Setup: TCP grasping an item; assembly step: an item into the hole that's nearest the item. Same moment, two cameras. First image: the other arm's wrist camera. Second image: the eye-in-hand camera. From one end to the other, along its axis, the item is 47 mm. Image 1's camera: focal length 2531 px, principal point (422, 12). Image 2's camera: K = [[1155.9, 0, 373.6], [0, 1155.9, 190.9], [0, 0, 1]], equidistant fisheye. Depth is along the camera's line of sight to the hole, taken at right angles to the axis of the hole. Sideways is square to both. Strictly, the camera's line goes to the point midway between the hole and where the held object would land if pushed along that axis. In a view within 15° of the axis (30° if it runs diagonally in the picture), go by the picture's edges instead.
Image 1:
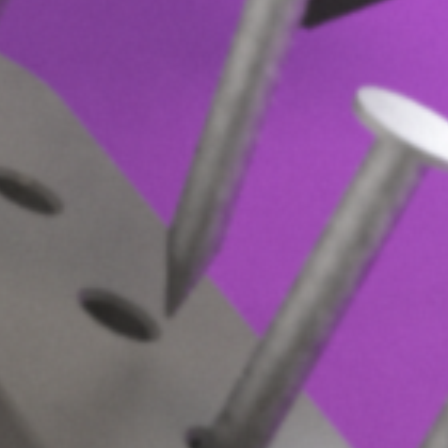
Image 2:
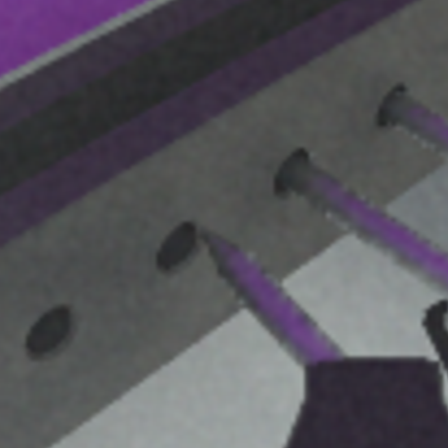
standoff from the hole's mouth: 1.8 mm
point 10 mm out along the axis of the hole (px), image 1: (174, 215)
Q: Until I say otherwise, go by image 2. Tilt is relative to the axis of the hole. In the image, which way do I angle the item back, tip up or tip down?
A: Tip down
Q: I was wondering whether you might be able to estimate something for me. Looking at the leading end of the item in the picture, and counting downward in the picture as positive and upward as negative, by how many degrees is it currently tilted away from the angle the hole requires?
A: -9.1°
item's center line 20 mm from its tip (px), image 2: (308, 344)
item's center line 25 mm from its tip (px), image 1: (262, 41)
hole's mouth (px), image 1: (119, 315)
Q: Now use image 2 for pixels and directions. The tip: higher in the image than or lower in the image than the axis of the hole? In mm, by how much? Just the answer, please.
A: higher, 3.4 mm
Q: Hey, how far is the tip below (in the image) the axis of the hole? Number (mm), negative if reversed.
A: -3.4
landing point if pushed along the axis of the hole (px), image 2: (192, 222)
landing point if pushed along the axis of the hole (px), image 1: (158, 334)
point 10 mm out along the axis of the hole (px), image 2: (237, 292)
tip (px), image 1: (168, 316)
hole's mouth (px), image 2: (180, 248)
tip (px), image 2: (202, 229)
